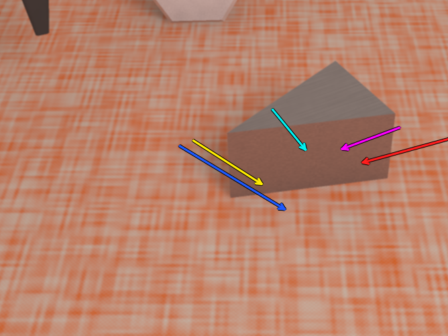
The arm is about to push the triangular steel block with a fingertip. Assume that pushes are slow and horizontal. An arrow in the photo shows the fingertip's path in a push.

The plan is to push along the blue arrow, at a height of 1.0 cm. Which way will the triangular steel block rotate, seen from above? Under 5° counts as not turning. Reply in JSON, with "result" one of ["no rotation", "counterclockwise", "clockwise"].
{"result": "counterclockwise"}
